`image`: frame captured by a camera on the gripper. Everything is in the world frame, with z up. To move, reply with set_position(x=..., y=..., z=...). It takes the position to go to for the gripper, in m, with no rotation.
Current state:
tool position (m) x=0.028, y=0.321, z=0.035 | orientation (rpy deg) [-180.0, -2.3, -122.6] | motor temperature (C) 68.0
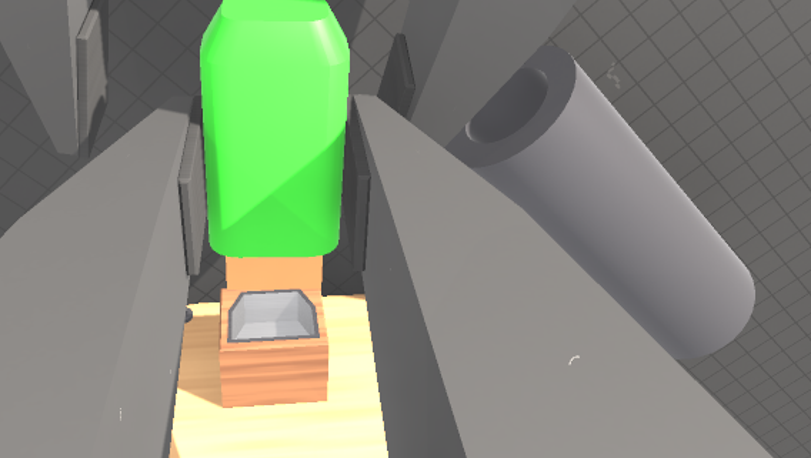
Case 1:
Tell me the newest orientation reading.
[-180.0, -2.3, -122.6]
